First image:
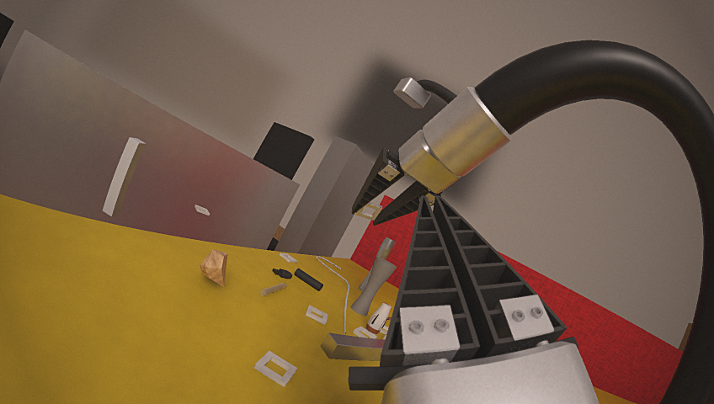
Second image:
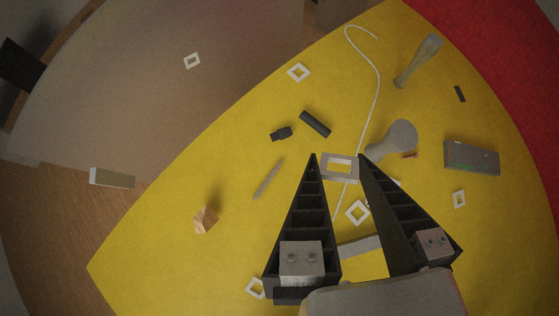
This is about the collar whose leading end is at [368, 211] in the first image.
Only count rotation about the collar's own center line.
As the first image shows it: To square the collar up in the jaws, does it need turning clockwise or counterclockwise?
clockwise
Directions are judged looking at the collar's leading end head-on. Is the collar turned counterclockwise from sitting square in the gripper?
yes
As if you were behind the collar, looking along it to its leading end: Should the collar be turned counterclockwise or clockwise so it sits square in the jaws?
counterclockwise
